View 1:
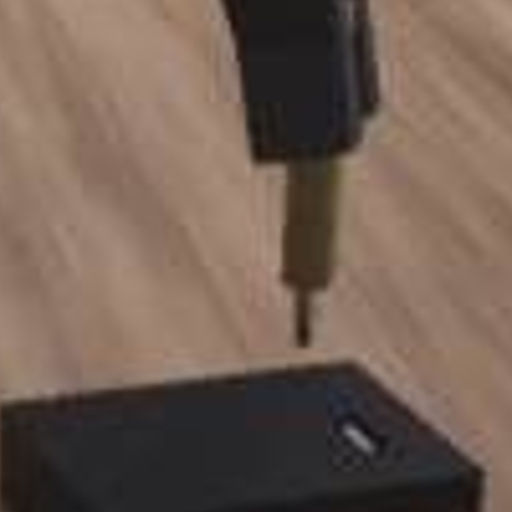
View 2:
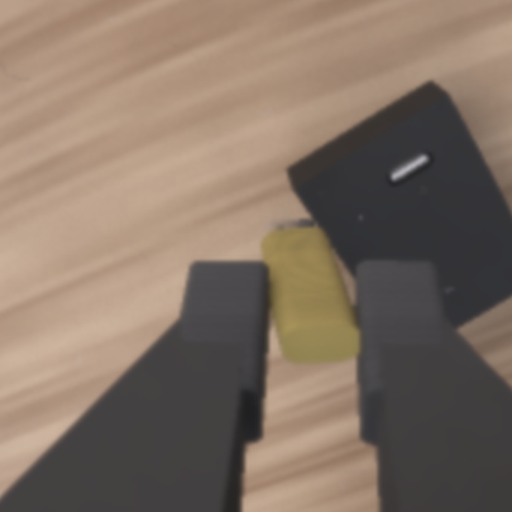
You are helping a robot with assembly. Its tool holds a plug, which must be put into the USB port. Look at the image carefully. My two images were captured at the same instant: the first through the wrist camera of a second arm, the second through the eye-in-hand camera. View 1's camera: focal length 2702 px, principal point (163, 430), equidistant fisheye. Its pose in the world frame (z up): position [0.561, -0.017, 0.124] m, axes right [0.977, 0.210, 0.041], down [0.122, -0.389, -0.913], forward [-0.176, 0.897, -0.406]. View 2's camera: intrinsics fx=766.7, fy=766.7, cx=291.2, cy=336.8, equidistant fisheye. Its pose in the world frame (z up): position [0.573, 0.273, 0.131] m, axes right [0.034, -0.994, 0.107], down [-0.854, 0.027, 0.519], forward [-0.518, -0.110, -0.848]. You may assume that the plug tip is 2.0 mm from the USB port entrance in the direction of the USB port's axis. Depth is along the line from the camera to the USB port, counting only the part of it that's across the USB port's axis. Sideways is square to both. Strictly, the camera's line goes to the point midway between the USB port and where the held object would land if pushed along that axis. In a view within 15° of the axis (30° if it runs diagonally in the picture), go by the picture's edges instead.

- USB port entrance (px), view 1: (362, 433)
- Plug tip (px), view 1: (304, 335)
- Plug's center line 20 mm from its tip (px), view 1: (315, 163)
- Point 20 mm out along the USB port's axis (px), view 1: (376, 252)
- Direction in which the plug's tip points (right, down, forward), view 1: [-0.04, 0.91, 0.41]
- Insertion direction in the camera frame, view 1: [-0.04, 0.91, 0.41]
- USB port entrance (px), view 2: (410, 169)
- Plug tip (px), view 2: (289, 226)
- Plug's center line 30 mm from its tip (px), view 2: (313, 314)
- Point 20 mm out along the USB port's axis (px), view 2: (444, 213)
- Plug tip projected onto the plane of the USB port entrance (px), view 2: (288, 221)
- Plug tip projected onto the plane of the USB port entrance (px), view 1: (303, 351)
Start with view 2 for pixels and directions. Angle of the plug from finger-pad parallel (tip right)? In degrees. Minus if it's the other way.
-8
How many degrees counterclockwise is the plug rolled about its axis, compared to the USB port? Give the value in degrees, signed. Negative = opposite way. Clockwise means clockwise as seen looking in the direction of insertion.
-32
